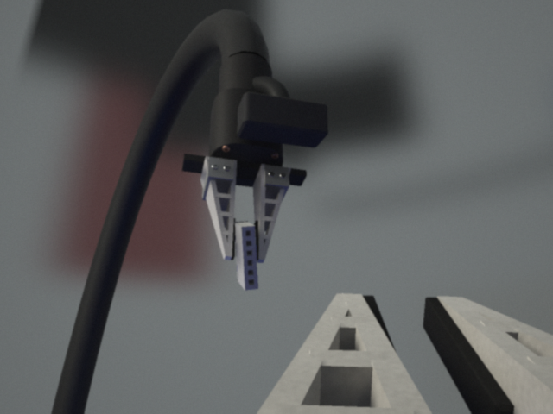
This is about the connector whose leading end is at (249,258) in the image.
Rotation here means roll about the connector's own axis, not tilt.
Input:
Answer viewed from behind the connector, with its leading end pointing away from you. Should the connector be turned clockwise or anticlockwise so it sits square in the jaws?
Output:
Anticlockwise
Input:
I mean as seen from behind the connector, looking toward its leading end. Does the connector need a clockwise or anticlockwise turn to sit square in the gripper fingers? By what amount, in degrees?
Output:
10 degrees anticlockwise
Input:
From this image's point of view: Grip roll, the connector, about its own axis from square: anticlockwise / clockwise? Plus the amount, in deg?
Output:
10 degrees anticlockwise
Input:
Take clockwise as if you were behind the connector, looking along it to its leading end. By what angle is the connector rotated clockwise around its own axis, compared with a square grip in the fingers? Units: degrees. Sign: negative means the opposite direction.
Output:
10
